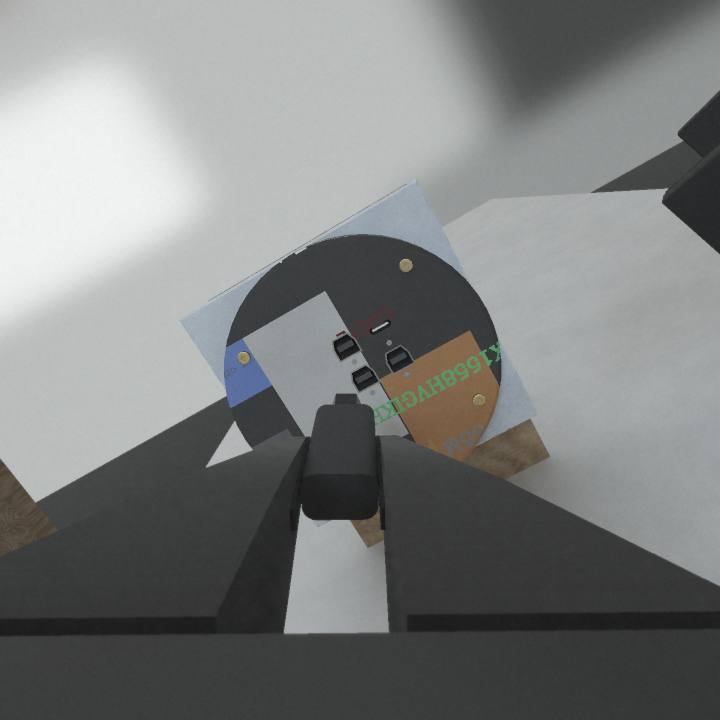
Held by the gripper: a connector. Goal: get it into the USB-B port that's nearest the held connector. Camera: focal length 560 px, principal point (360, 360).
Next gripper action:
Roll the connector 29 deg anticlockwise, as seen from its back end. Move the connector 0.18 cm to the left and 0.34 cm toward the top of the picture. Then guide it straight in.
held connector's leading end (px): (346, 405)
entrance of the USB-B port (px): (345, 346)
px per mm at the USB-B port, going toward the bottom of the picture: 2.6
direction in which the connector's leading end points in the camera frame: [0.00, -0.26, 0.97]

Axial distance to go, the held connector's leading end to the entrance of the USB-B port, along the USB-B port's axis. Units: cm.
Hard to tell from nearly end-on: probably 4.40 to 6.60 cm. A look from the side would help.
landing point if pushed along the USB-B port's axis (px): (350, 355)
